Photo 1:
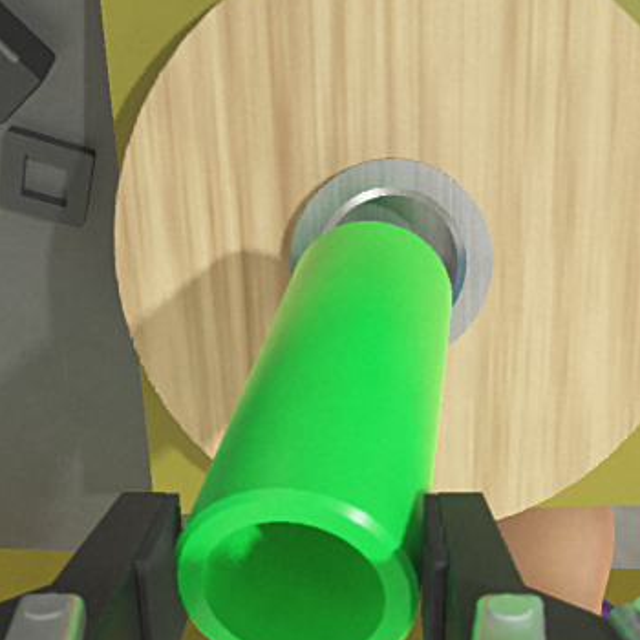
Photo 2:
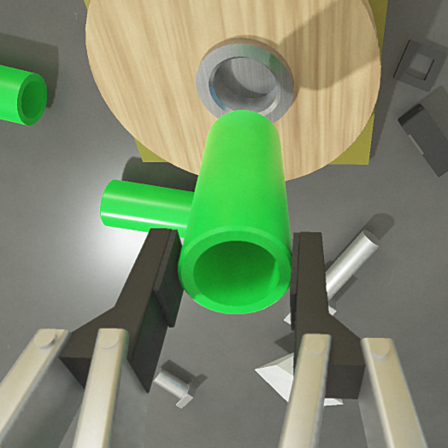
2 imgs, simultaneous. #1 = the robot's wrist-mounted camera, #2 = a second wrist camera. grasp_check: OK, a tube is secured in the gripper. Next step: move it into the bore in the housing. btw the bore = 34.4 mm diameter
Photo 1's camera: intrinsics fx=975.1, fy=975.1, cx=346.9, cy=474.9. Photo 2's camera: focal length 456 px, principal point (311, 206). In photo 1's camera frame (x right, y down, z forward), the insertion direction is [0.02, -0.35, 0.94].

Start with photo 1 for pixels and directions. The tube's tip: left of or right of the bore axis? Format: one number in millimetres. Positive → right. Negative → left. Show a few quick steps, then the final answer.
Tip at (371, 298), bore at (391, 265)
Gap along the axis ≈ 46.2 mm
Pushed straight in, it lands at (370, 265)
Its miss has a component of 20.6 px left
Scale that way ≈ 3.92 px/mm
Offset = 20.6 / 3.92 = 5.3 mm
So: -5.3
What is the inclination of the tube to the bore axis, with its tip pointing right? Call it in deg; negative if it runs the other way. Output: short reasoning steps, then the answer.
Tip at (371, 298)
50 mm back along its center line: (337, 426)
If it were straight, that would be at (371, 355)
The difference has a component of 34.6 px left
At about 6.02 px/mm, that's 34.6 / 6.02 = 5.7 mm
Its rear end leans asin(5.7 / 50) = 7° that way, so its tip points right
So: 7
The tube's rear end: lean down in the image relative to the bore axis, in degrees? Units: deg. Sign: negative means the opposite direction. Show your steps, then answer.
Tip at (371, 298)
50 mm back along its center line: (337, 426)
If it were straight, that would be at (371, 355)
The difference has a component of 75.3 px down in the image
At about 5.82 px/mm, that's 75.3 / 5.82 = 12.9 mm
Its rear end leans asin(12.9 / 50) = 15° that way, so its tip points up in the image
So: 15
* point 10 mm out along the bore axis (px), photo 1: (392, 271)
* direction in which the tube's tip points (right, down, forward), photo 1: [0.13, -0.58, 0.80]
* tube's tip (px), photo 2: (244, 145)
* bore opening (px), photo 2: (244, 89)
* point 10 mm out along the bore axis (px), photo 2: (242, 100)
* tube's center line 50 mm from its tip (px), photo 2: (241, 201)
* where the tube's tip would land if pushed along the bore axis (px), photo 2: (254, 89)
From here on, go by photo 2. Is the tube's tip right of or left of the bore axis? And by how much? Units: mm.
right, 5.1 mm
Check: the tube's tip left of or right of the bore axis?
right
